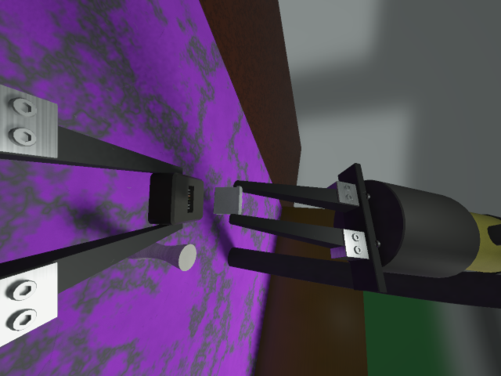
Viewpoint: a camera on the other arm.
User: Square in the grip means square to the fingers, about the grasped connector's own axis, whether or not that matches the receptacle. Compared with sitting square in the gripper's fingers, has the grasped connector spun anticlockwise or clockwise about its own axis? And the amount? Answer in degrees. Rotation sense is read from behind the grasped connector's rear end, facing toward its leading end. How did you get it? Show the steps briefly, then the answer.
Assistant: Across its leading end, its midline runs from [214, 213] to [216, 187]
Square in the fingers, that would run from [213, 213] to [217, 189]
So it's rolled about 16° anticlockwise
=> 16° anticlockwise
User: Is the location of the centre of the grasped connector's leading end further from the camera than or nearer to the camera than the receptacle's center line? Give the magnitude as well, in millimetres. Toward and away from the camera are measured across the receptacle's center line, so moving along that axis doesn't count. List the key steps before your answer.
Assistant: Leading end at [215, 200], receptacle at [190, 199]
Gap along the axis ≈ 16.6 mm
Pushed straight in, it lands at [192, 200]
Its miss has a component of 1.6 px further from the camera
Scale that way ≈ 0.75 px/mm
Offset = 1.6 / 0.75 = 2.1 mm
=> 2.1 mm further
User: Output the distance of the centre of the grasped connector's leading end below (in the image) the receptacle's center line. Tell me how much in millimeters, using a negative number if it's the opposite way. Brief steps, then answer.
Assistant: Leading end at [215, 200], receptacle at [190, 199]
Gap along the axis ≈ 16.6 mm
Pushed straight in, it lands at [192, 200]
Its miss has a component of 1.1 px toward the bottom of the picture
Scale that way ≈ 1.51 px/mm
Offset = 1.1 / 1.51 = 0.7 mm
=> 0.7
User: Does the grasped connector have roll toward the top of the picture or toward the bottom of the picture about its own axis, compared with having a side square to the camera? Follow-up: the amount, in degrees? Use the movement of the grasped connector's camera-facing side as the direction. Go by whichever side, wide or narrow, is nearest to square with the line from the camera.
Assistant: 6° up
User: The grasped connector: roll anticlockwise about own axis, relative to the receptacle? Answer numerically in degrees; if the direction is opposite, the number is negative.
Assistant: -6
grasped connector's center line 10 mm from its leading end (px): [230, 201]
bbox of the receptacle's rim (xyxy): [187, 185, 194, 213]
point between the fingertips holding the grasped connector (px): [231, 201]
